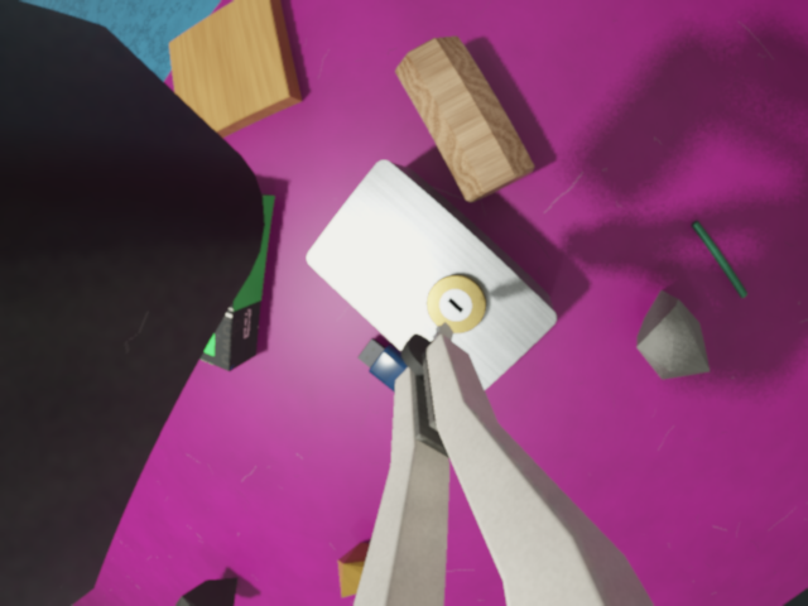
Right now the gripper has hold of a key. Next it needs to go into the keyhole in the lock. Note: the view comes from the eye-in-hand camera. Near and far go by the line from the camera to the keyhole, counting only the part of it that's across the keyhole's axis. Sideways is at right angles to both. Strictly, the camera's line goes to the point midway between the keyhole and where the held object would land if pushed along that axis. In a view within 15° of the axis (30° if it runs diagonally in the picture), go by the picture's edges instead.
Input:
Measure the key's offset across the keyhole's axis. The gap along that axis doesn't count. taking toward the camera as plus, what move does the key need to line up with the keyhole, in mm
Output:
+1.6 mm

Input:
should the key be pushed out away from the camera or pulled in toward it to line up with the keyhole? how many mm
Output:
pulled in toward the camera, 1.6 mm
